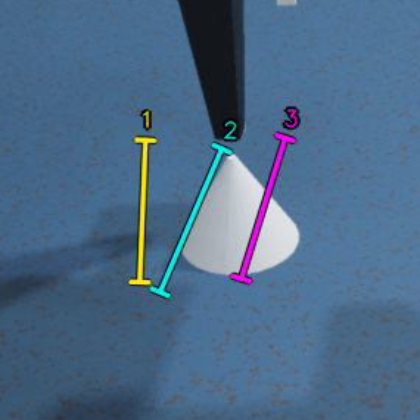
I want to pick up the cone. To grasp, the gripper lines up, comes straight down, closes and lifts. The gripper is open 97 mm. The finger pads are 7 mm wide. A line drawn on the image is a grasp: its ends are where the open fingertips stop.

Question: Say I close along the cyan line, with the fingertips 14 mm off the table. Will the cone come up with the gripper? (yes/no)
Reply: no
